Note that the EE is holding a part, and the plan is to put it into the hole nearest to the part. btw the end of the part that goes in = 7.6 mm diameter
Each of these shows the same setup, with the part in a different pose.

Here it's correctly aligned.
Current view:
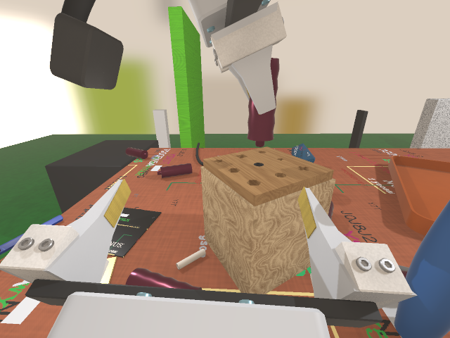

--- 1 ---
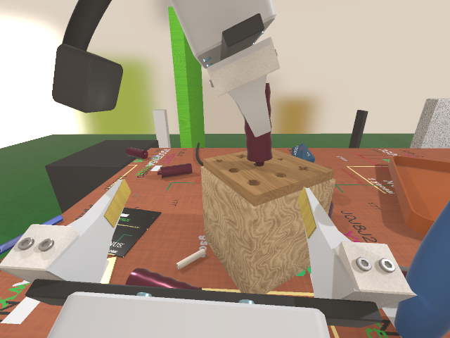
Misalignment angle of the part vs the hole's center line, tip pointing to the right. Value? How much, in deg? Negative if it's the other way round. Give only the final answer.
+6
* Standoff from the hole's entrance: 0.5 mm
